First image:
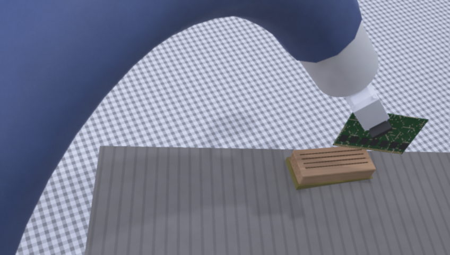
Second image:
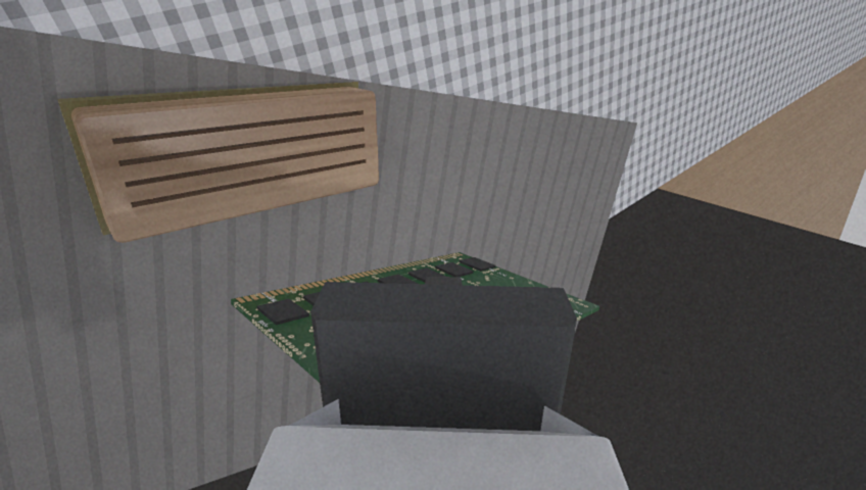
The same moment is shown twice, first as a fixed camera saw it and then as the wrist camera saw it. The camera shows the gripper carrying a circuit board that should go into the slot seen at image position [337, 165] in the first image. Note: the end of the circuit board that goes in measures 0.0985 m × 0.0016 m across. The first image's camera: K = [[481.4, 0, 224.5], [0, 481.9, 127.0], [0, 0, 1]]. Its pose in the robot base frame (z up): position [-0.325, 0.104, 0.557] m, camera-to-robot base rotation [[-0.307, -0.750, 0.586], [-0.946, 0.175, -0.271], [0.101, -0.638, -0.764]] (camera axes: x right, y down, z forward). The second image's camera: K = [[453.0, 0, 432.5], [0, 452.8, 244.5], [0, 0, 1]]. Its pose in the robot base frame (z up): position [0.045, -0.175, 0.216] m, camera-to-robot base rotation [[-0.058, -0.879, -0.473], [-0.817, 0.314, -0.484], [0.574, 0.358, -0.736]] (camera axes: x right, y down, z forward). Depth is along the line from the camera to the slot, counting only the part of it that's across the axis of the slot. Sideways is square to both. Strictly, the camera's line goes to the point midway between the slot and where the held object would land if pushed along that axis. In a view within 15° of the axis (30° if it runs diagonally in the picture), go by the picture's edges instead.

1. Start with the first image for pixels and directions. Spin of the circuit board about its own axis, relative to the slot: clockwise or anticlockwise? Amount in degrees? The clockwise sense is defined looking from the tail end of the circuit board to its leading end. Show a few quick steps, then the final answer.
Across its leading end, its midline runs from (334, 145) to (399, 153)
Matched to the slot, that would run from (336, 150) to (397, 148)
So it's rolled about 10° clockwise
Final answer: clockwise, 10 degrees

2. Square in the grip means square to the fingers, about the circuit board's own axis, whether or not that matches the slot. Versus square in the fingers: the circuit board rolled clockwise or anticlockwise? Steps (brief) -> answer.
Across its leading end, its midline runs from (334, 145) to (399, 153)
Square in the fingers, that would run from (336, 150) to (397, 148)
So it's rolled about 10° clockwise
Final answer: clockwise

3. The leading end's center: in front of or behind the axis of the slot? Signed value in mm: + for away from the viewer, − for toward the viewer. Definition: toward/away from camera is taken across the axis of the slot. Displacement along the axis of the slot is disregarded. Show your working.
The first image: leading end at (367, 149), slot at (337, 165)
The second image: leading end at (368, 272), slot at (266, 179)
Let g be the gap along the axis, d the offset away from the first image's camera, and s the offset to the right in the first image
s ≈ 22.6 mm
In the first image it looks 36.8 mm out along the axis: 0.68 g + 0.73 d - 0.02 s = 36.8
In the second image it looks 9.0 mm across the axis (down is positive): -1.0 d + 0.08 s = 9.0
Solving: g = 62.5 mm, d = -7.2 mm
Final answer: -7.2

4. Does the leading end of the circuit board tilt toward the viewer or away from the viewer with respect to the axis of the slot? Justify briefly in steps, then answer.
If it were straight, the circuit board would be seen about 46° from end-on
It's seen about 52° from end-on
Its tail end leans 52 - 46 = 6° away from the viewer, so its leading end points toward the viewer
Final answer: toward

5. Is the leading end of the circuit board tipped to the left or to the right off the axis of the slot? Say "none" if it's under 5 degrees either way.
none

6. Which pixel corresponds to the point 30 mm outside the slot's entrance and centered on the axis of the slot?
(345, 152)

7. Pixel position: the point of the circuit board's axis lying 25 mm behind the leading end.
(376, 136)

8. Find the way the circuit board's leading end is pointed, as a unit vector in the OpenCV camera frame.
[-0.25, 0.68, 0.69]

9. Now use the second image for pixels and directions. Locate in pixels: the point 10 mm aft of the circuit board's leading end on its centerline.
(386, 281)

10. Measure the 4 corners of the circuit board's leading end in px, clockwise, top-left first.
(239, 296), (455, 252), (454, 256), (239, 302)

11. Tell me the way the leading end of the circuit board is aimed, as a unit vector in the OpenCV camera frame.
[-0.70, -0.28, 0.66]

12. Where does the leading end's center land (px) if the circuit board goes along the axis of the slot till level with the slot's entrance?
(295, 220)

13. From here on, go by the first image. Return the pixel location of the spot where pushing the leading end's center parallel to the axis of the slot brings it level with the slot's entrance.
(349, 177)
